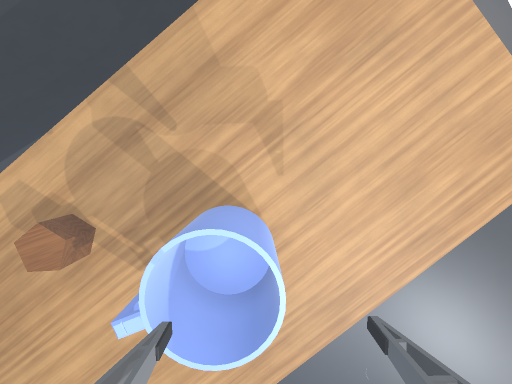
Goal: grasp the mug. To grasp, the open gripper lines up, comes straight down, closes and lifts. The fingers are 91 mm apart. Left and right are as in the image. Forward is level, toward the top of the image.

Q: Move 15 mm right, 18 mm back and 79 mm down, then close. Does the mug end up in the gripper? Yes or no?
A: Yes

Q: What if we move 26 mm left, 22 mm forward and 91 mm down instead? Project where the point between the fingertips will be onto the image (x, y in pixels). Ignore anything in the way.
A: (230, 233)

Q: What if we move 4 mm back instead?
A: (269, 333)
